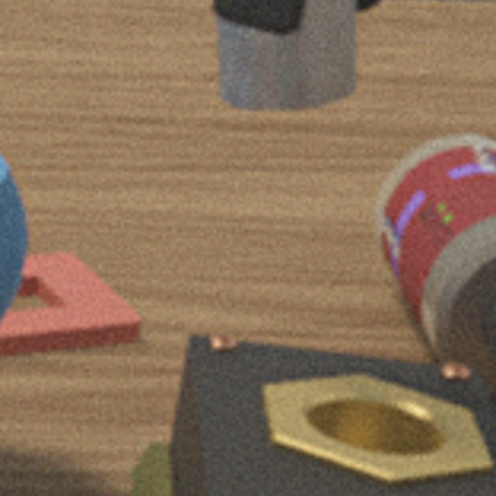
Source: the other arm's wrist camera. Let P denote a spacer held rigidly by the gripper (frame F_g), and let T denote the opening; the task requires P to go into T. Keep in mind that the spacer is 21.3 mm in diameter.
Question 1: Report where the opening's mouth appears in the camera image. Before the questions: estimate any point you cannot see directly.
(376, 422)
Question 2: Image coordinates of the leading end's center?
(287, 89)
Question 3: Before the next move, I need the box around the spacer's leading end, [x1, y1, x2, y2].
[219, 68, 357, 111]
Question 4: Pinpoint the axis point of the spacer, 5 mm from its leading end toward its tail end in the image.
(286, 57)
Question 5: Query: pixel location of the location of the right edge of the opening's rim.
(444, 435)
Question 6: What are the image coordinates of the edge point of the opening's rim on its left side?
(308, 409)
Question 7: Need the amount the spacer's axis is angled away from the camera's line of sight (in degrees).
72.3
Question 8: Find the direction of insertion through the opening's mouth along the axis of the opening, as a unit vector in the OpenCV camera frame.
[-0.13, 0.86, 0.50]
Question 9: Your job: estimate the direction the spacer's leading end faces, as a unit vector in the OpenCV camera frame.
[0.10, 0.84, 0.53]
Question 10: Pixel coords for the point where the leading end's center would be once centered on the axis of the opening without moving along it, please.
(438, 150)
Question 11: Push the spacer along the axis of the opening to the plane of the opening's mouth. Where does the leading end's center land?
(238, 350)
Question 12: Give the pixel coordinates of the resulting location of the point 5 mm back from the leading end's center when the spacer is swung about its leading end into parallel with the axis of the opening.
(293, 57)
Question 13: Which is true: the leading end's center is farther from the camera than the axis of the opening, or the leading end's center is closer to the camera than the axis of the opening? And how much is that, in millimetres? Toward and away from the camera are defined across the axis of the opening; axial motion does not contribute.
19.2 mm farther
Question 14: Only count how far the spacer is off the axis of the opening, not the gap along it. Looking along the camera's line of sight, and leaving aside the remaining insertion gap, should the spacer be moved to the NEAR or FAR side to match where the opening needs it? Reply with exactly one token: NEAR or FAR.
NEAR
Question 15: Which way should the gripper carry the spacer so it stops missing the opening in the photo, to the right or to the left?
It should carry it to the right.
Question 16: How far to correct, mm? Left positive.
-24.0 mm
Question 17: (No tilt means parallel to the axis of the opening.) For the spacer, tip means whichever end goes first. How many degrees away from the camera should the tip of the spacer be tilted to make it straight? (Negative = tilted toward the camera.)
-4.5°
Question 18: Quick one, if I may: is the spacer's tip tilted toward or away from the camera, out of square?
Away
